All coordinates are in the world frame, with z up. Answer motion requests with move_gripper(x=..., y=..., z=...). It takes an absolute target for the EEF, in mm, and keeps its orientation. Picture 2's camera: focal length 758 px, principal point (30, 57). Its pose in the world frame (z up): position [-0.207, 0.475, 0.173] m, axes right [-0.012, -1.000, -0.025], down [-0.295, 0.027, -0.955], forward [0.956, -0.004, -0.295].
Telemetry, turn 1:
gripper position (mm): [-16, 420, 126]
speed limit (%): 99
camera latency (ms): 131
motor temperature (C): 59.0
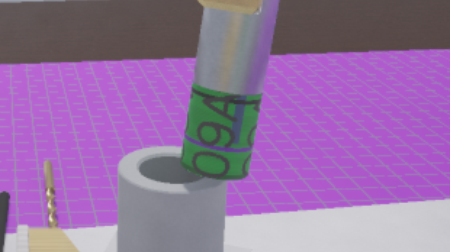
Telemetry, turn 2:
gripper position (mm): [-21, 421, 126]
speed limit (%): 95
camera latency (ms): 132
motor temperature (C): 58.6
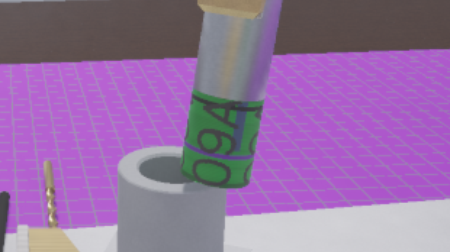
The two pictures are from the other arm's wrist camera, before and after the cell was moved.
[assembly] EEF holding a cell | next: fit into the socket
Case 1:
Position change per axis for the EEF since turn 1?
[-5, 1, 0]
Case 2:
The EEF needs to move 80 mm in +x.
move_gripper(x=59, y=421, z=126)
